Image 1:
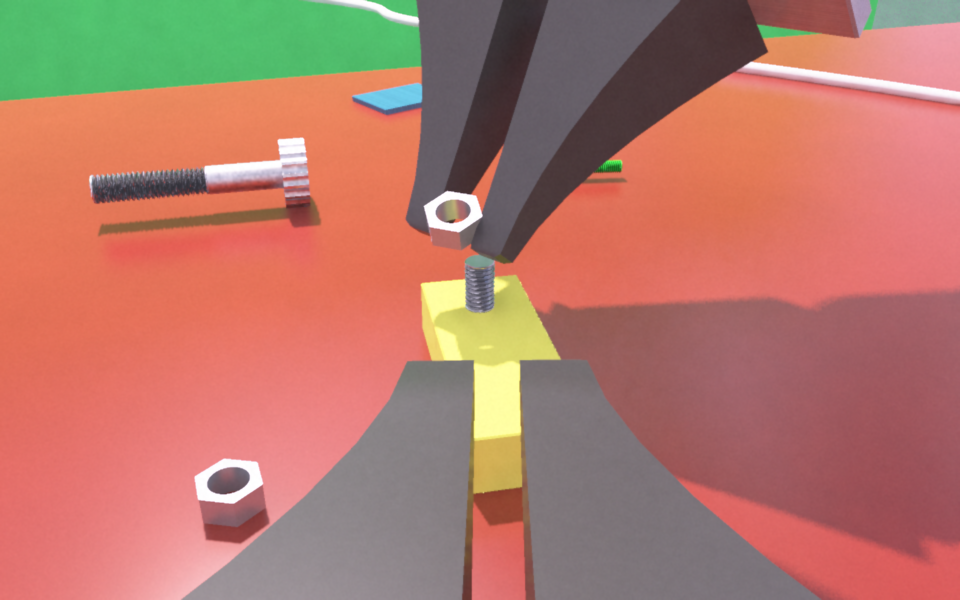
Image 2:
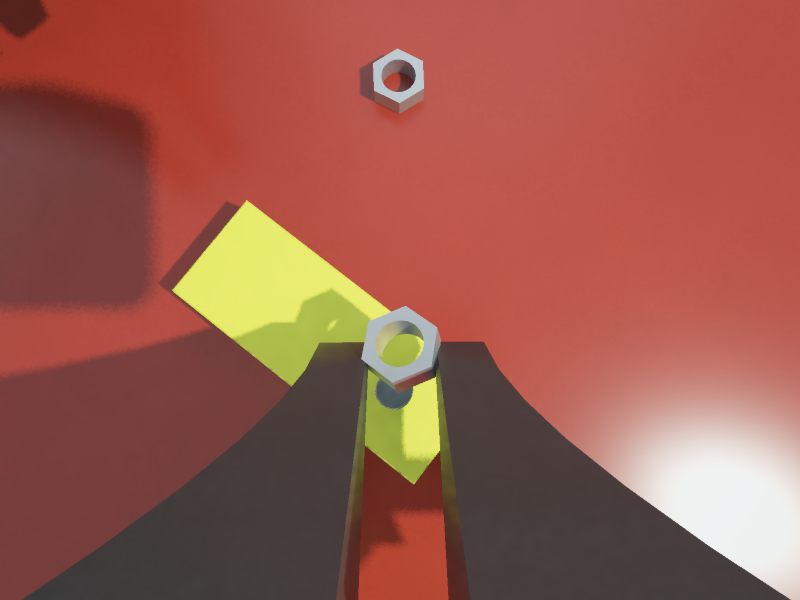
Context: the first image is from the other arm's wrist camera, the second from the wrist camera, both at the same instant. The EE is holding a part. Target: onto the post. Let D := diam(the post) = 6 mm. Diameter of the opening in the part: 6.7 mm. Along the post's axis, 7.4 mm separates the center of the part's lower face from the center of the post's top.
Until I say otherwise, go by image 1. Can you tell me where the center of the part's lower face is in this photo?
(455, 231)

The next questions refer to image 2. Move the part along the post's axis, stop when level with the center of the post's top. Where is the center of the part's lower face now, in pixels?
(404, 357)

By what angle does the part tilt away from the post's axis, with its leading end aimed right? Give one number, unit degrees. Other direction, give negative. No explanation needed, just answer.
9

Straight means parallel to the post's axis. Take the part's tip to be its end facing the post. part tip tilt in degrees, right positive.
9

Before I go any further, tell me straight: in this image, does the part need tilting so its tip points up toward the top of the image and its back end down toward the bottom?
Yes

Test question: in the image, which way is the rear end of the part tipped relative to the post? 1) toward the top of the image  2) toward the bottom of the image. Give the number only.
1

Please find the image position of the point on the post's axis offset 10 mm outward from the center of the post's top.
(393, 392)

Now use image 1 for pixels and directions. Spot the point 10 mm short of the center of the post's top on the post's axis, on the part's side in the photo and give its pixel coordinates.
(480, 213)

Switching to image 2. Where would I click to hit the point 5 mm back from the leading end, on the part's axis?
(399, 343)

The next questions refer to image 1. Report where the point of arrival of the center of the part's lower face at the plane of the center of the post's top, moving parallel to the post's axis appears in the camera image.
(456, 267)

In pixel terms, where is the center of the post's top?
(479, 260)

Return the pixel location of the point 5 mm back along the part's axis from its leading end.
(453, 211)

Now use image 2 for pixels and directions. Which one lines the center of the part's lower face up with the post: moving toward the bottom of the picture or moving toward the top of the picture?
Down

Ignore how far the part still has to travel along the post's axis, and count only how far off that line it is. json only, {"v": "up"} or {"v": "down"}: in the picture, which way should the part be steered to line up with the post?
{"v": "down"}

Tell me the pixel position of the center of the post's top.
(394, 390)

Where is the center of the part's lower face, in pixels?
(405, 355)
